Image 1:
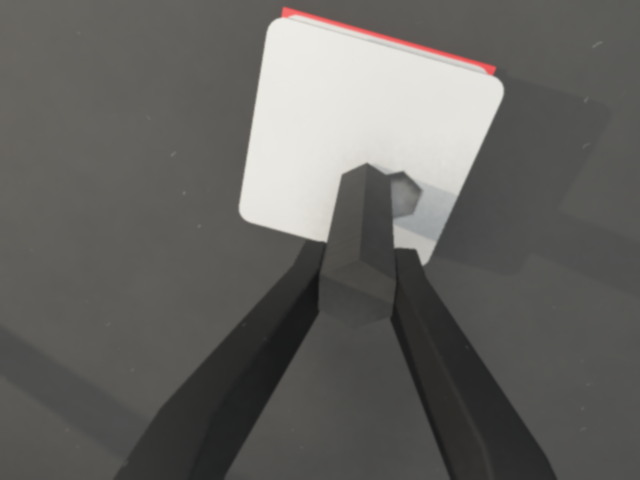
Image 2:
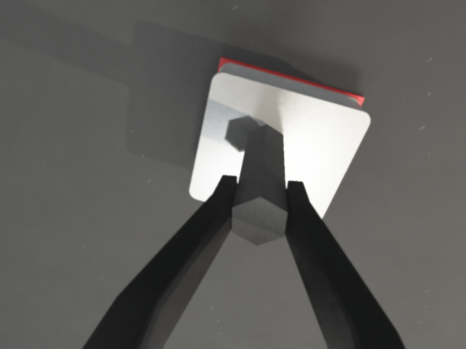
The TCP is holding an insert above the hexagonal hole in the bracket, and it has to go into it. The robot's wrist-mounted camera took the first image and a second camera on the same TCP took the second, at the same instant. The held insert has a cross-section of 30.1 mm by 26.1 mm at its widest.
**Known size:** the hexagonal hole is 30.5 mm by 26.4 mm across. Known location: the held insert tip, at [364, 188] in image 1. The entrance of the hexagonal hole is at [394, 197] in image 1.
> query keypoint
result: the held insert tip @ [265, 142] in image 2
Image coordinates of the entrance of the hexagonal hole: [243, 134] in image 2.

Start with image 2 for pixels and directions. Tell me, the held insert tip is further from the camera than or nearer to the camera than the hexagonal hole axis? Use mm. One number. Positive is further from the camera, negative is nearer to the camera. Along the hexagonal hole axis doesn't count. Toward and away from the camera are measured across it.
3.1

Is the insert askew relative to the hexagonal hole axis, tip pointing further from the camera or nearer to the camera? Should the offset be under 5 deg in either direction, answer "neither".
neither

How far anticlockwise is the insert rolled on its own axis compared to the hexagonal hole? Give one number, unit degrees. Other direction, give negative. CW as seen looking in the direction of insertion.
12.4

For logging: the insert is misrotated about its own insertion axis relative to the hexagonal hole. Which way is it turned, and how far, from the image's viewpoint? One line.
counterclockwise 12.4 degrees
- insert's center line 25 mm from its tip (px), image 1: [363, 208]
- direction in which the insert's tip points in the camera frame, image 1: [0.12, -0.49, 0.86]
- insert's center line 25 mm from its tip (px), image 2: [264, 157]
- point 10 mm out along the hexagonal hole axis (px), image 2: [242, 139]
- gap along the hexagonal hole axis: 2.4 mm
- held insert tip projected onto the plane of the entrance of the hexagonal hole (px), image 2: [265, 141]
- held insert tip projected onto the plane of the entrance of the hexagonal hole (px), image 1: [365, 187]
